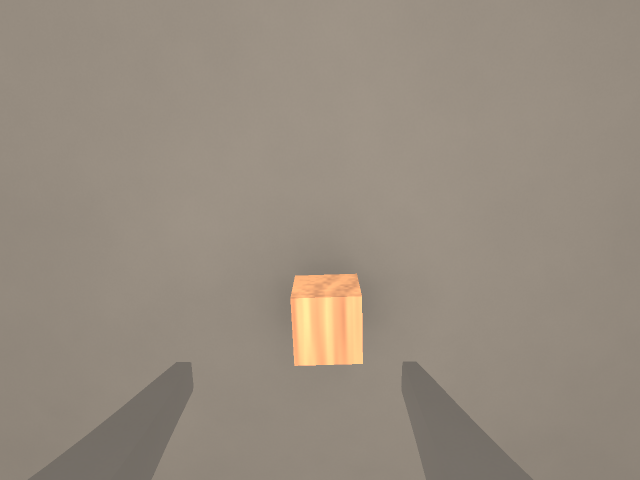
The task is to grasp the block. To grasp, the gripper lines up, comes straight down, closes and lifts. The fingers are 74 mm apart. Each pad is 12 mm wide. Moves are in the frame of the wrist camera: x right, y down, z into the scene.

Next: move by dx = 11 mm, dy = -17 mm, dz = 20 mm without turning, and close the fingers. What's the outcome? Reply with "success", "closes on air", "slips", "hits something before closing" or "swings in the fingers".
success

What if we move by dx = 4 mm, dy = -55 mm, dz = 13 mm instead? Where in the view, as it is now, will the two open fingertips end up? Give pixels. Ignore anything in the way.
(212, 221) and (405, 220)

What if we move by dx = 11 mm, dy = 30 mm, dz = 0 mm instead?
(224, 458) and (433, 459)

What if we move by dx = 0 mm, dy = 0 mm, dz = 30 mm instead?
(214, 351) and (387, 351)

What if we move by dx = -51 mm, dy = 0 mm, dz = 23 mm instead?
(85, 356) and (266, 356)

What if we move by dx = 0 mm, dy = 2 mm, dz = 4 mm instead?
(195, 376) and (399, 376)

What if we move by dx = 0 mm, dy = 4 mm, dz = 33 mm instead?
(215, 359) and (386, 359)

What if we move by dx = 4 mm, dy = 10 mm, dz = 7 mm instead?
(210, 394) and (409, 395)

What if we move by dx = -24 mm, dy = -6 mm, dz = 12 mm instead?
(139, 349) and (332, 349)
